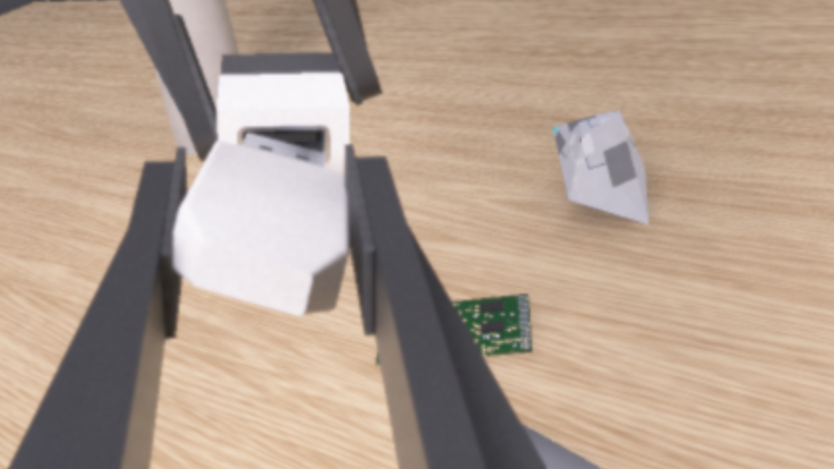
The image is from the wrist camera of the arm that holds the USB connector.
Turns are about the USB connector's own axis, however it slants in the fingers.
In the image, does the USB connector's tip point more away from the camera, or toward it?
away
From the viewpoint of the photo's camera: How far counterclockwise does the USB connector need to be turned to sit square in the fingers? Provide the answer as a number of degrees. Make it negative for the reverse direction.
15
